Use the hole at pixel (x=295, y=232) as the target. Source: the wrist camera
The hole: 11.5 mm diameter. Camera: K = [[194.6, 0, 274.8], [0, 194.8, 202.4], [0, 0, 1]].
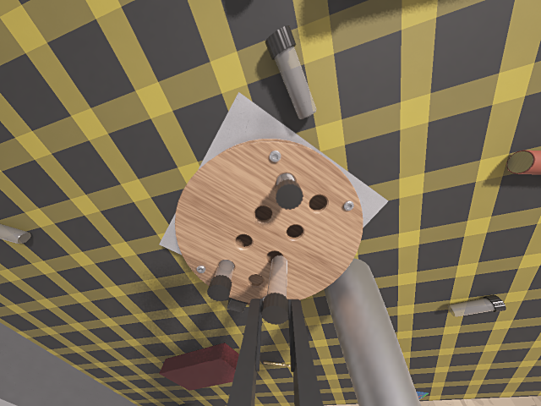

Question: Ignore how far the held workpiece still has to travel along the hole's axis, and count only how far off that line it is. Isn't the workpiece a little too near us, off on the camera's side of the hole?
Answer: No
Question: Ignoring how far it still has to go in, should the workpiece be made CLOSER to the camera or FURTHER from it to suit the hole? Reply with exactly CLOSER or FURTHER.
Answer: CLOSER
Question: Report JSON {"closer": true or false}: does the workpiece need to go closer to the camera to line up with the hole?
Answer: {"closer": true}
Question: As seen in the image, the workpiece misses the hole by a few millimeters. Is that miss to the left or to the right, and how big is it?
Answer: To the left, 12.8 mm
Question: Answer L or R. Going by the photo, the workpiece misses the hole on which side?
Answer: L
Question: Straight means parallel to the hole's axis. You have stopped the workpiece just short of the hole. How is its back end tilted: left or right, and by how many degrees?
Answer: Left, 6°
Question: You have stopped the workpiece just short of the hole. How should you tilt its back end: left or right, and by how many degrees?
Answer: Right, 6°
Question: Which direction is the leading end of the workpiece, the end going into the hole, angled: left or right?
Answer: right
